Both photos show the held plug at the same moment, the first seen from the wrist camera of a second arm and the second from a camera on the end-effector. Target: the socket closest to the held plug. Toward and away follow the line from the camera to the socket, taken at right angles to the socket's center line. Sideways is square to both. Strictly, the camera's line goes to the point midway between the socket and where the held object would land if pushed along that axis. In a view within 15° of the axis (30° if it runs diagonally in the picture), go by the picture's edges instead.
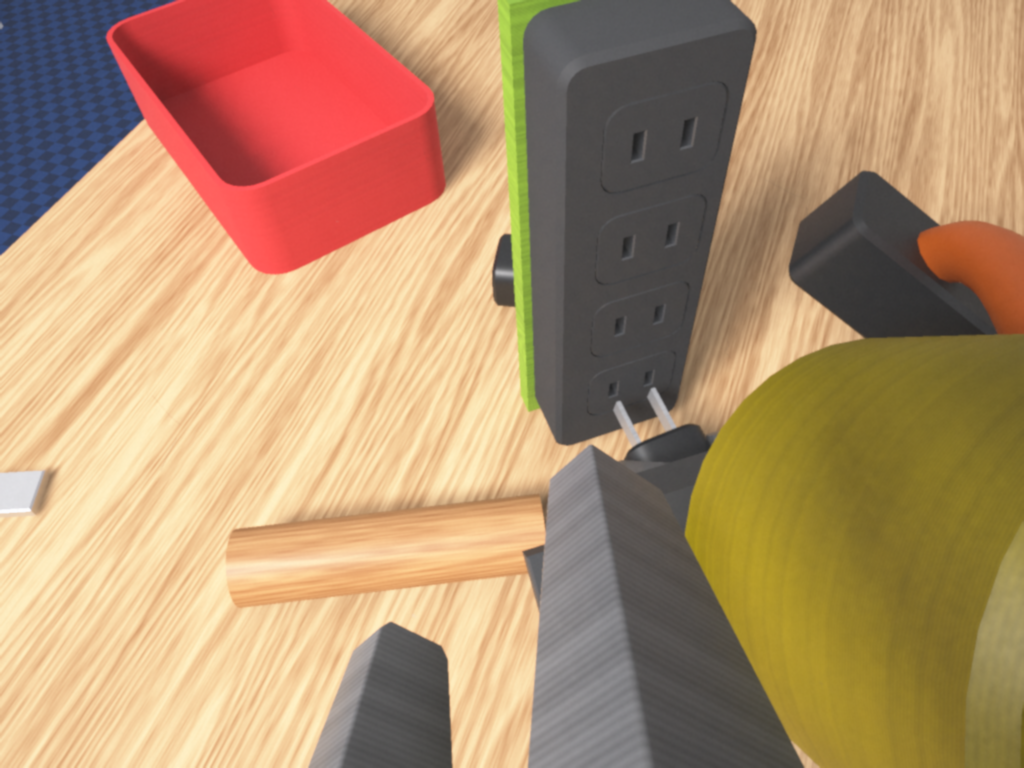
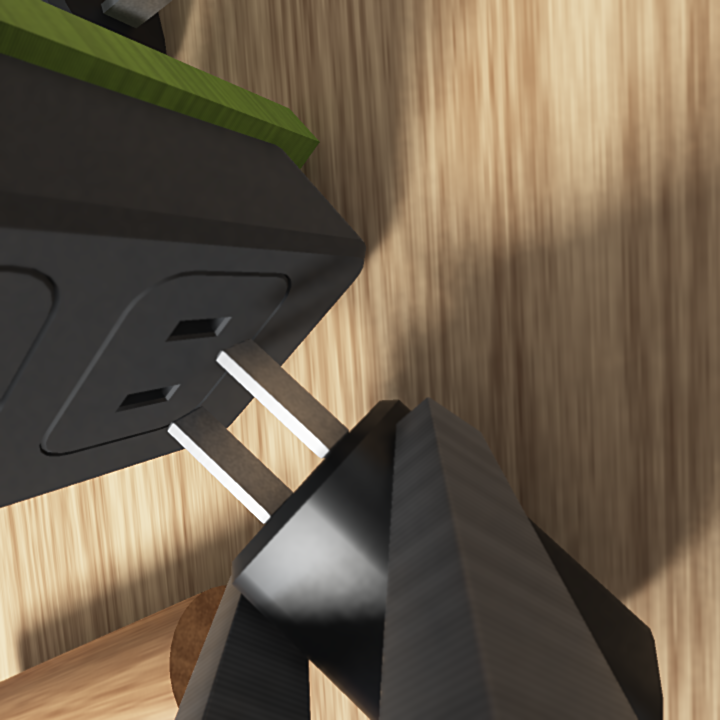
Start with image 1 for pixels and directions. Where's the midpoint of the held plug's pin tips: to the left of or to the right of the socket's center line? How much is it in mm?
left, 2 mm
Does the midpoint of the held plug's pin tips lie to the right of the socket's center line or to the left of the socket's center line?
left
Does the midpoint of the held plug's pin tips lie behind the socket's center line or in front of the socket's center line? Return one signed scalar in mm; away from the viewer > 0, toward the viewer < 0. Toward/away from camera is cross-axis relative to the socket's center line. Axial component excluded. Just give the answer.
3
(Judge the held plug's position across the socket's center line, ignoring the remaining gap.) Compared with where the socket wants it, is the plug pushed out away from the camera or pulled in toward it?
Pushed out
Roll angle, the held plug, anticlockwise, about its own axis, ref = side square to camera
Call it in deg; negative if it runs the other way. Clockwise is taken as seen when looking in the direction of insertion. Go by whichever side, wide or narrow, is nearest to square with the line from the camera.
-19.9
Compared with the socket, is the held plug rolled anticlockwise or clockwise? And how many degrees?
0.0 deg
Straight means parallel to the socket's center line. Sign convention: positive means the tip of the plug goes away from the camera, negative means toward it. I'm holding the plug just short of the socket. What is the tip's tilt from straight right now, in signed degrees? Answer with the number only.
-12.5
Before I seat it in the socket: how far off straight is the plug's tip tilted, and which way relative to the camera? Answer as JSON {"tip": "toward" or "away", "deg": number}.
{"tip": "toward", "deg": 12.5}
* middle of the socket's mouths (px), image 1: (631,384)
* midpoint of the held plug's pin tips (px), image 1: (633,398)
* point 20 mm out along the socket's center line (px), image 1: (658,431)
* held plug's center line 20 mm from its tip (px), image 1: (661,451)
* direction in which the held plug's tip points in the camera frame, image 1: [-0.39, -0.84, 0.38]
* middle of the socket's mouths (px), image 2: (173,364)
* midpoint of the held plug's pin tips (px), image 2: (207,383)
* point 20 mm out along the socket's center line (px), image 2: (268,498)
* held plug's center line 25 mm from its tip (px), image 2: (354,522)
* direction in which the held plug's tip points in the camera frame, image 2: [-0.74, -0.67, 0.09]
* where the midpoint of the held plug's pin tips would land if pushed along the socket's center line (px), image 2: (193,363)
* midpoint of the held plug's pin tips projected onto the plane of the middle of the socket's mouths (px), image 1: (629,390)
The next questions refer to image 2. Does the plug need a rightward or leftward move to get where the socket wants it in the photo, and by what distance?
Leftward, 2 mm
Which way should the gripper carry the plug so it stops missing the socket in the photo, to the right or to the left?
It should carry it to the left.
